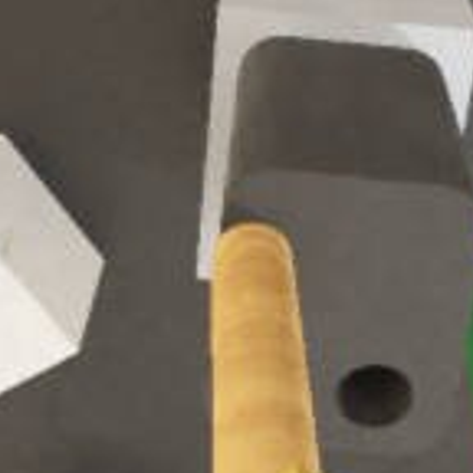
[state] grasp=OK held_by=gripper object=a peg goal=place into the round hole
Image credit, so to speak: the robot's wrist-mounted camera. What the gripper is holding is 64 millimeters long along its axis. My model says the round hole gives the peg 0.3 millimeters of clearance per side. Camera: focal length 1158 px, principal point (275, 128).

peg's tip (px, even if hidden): (251, 255)
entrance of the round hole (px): (374, 396)
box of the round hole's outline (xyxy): [335, 364, 413, 427]
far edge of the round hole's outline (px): (374, 427)
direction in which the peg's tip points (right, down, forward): [-0.05, -0.41, 0.91]
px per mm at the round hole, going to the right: 6.6
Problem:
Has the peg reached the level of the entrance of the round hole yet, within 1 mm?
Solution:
yes
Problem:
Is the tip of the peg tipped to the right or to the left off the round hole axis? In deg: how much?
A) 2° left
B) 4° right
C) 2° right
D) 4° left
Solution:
D
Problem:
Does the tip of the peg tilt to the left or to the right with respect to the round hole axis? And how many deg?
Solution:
4° left
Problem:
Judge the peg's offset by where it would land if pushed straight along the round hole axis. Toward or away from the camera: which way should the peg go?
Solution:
Away from the camera
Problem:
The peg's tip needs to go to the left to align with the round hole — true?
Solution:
no
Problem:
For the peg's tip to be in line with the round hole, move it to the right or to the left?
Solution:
right
